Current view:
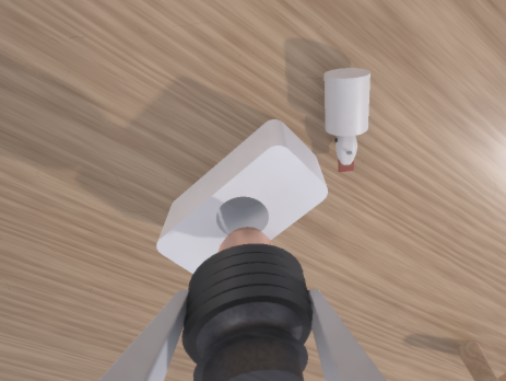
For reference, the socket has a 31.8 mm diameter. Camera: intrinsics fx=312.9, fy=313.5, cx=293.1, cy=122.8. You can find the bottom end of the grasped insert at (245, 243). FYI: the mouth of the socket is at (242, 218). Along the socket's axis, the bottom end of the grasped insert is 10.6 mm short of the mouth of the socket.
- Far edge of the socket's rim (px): (241, 238)
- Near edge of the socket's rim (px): (243, 196)
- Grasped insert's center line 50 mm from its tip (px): (250, 327)
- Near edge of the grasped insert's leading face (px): (246, 226)
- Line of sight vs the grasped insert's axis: 45 deg
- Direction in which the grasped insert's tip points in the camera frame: [-0.18, -0.41, 0.89]
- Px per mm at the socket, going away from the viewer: 1.3
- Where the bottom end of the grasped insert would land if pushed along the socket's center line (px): (245, 230)
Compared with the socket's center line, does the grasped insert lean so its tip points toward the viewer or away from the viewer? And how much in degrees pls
Toward, 1 deg
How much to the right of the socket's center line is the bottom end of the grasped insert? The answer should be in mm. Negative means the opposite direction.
2
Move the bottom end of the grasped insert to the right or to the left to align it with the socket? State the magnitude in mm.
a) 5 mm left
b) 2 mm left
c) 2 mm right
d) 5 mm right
b
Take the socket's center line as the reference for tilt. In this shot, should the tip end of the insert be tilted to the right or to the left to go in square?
It should be tilted to the right.
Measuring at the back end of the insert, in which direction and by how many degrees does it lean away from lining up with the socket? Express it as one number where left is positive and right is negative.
-4°
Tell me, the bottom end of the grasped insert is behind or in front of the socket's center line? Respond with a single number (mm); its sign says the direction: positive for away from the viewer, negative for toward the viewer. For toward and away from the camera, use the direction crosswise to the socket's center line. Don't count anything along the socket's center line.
9
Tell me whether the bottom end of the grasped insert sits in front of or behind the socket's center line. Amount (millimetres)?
Behind, 9 mm
